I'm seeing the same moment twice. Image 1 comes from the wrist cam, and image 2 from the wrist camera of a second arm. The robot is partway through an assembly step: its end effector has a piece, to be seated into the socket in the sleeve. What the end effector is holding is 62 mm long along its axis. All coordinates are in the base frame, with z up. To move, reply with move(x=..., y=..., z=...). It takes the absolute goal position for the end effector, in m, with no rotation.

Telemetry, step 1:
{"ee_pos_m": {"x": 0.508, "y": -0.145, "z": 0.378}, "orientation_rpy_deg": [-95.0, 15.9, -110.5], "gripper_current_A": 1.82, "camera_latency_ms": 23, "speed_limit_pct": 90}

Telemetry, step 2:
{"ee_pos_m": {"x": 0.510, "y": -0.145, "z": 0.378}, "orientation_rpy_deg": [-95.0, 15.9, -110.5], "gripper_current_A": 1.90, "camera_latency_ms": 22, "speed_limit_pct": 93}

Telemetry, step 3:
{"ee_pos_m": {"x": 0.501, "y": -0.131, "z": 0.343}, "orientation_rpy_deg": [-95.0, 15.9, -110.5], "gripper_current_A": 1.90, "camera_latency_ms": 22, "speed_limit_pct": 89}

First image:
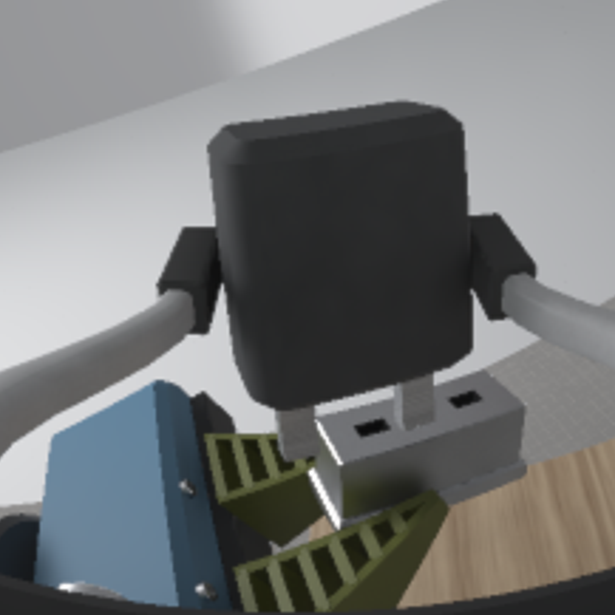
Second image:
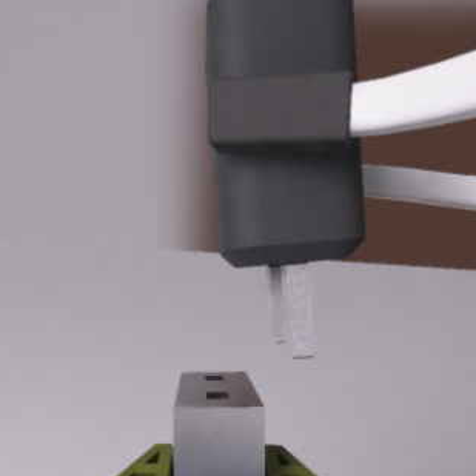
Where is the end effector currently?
{"x": 0.501, "y": -0.131, "z": 0.343}
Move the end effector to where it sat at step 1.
move(x=0.508, y=-0.145, z=0.378)
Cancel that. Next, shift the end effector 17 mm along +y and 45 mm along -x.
move(x=0.456, y=-0.114, z=0.343)
